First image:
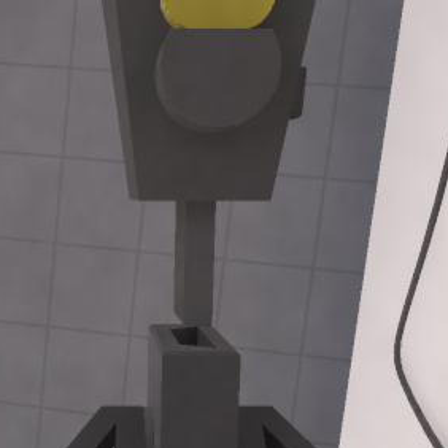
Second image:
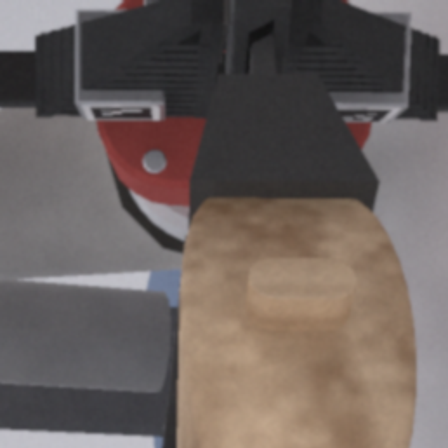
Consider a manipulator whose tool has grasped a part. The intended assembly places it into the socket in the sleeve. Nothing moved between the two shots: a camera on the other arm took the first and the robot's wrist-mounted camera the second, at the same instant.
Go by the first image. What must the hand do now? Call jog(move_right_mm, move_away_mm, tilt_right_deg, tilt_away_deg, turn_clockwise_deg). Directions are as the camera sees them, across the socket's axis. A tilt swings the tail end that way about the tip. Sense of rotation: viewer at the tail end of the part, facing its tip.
jog(0.0, 0.0, 0, 0, 0)
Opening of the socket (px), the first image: (190, 336)
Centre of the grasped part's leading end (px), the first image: (190, 318)
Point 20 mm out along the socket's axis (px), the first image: (194, 161)
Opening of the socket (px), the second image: (257, 66)
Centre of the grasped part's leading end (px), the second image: (258, 74)
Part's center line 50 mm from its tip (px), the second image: (276, 320)
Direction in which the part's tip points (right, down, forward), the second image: [0.01, -0.81, 0.59]
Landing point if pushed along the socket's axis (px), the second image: (257, 66)
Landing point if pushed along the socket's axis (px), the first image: (190, 336)
